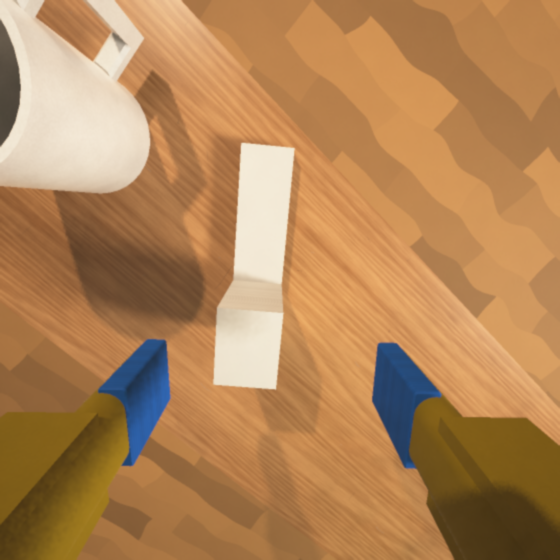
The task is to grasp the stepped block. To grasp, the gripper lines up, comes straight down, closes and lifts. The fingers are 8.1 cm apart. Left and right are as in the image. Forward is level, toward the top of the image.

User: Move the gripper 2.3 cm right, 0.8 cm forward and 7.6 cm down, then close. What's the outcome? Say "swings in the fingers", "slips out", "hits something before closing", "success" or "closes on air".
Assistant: hits something before closing

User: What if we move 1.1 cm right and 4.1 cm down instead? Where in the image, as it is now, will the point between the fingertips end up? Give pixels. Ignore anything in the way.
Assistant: (294, 330)

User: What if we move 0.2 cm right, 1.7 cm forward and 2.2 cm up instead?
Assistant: (276, 359)

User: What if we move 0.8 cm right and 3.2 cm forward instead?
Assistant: (292, 293)

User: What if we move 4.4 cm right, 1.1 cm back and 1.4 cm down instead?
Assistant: (370, 376)
